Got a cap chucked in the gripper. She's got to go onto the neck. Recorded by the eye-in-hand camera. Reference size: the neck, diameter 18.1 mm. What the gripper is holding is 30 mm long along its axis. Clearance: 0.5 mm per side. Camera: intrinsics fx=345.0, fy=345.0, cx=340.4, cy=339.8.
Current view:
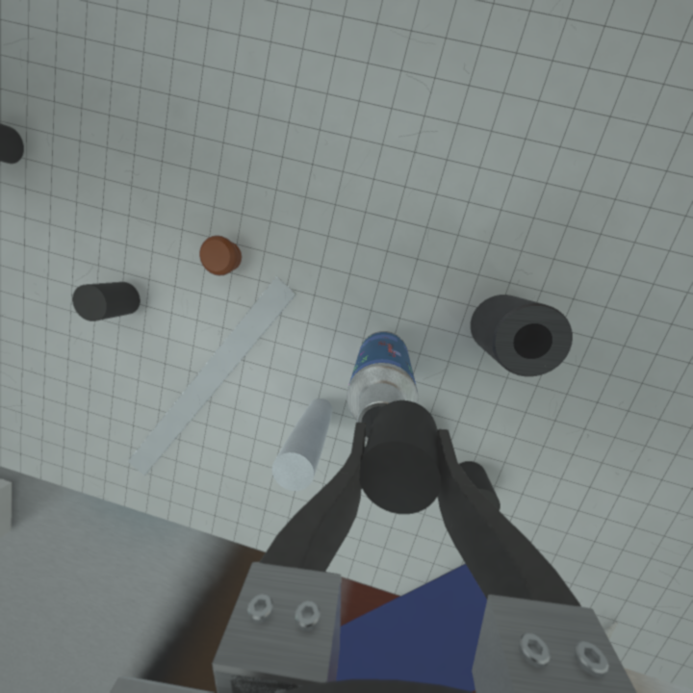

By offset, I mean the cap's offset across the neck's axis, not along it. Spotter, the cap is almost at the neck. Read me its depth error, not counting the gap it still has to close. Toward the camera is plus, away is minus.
-0.9 mm

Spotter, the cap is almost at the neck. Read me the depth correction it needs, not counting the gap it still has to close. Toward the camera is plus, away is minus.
+0.9 mm

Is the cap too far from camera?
Yes

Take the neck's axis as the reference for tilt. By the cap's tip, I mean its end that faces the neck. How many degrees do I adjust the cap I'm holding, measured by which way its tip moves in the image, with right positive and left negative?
-5.8°

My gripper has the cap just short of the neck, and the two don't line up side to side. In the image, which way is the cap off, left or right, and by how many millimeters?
Right, 8.2 mm
